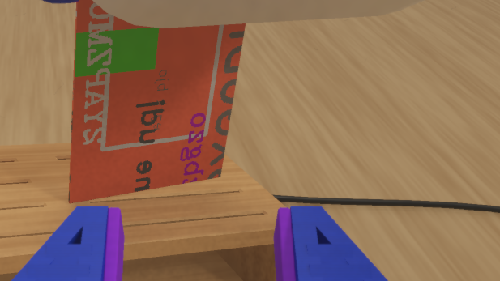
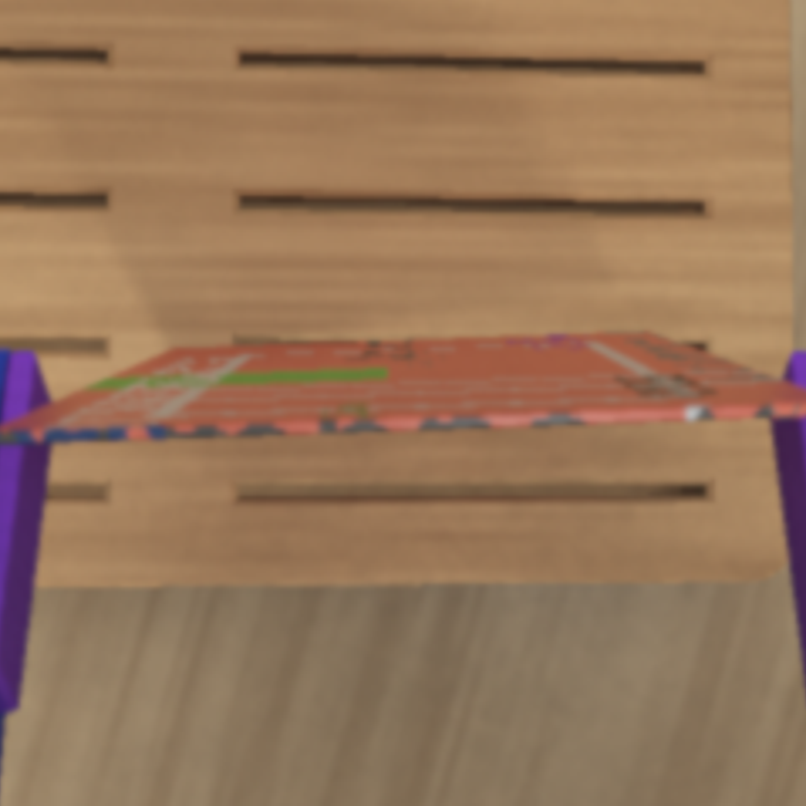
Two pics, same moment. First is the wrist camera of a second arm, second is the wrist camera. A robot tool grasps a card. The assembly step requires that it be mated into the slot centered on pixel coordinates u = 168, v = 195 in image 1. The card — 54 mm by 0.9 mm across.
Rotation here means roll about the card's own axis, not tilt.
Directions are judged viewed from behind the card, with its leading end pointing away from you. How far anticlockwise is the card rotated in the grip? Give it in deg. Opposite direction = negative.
2
